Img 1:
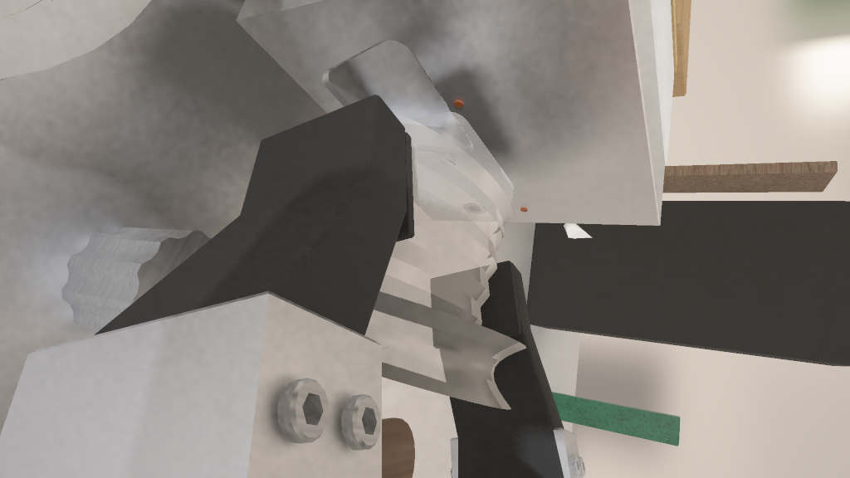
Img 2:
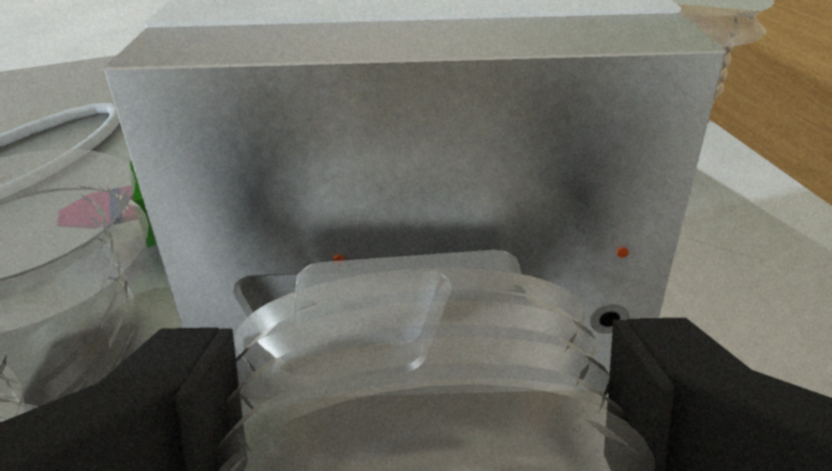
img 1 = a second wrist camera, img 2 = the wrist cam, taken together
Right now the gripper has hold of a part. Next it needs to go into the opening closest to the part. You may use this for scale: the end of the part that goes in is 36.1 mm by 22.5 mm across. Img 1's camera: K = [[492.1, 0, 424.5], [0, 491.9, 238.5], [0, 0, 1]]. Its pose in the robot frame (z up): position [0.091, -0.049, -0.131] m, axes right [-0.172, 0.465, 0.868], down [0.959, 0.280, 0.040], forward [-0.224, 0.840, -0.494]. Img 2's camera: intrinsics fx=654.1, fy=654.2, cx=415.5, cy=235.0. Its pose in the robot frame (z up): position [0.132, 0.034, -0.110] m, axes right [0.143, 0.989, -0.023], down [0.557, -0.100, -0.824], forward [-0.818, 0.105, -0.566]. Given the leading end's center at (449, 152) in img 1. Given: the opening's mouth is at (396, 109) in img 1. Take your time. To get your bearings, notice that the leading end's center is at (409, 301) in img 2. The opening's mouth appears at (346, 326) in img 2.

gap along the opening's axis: 0.0041 m
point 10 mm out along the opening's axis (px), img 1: (384, 148)
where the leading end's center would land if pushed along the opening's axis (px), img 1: (453, 137)
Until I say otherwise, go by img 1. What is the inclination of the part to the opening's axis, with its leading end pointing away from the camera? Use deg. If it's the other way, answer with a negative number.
-6.8
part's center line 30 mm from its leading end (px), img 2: (426, 458)
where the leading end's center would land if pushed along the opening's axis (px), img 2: (409, 286)
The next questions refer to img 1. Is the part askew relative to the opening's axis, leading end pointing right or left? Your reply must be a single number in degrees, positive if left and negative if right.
-2.6
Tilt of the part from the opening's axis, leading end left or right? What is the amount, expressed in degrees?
right, 2.6°
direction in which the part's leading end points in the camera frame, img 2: [-0.09, -0.65, 0.76]
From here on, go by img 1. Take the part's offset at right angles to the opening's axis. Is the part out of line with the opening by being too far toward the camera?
No
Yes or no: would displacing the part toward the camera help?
Yes
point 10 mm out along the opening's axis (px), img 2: (342, 365)
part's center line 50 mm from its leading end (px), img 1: (383, 366)
